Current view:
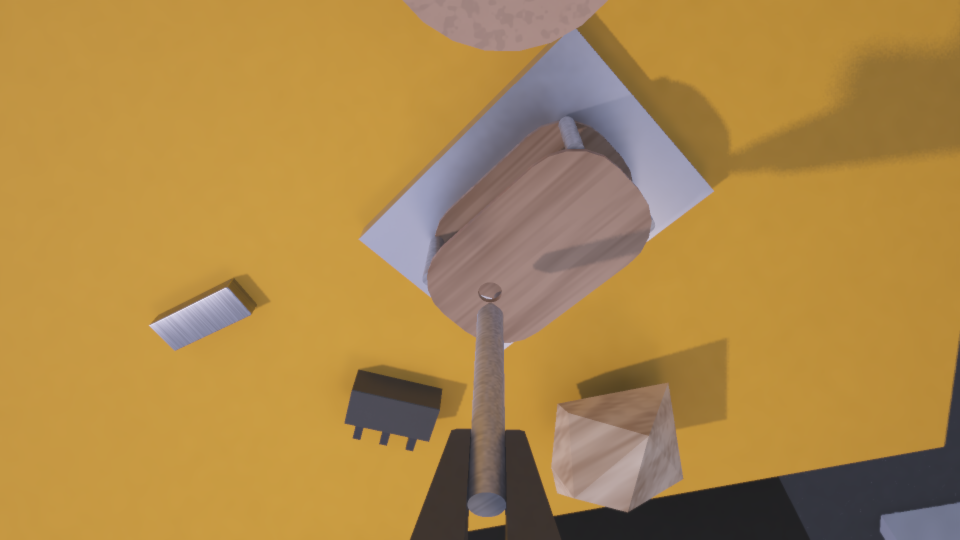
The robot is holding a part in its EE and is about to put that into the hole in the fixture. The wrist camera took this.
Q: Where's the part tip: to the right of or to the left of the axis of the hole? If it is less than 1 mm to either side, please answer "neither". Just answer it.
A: neither
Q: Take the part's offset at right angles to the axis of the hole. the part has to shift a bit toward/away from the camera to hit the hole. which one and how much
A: away, 5.7 mm
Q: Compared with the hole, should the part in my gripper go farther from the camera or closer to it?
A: It should go farther from the camera.
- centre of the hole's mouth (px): (490, 292)
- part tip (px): (490, 306)
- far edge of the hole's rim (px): (489, 302)
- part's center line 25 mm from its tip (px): (489, 365)
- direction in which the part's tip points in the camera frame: [0.03, -0.53, 0.85]
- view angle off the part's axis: 34.8 degrees
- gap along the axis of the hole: 16.0 mm
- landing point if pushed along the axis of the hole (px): (490, 276)
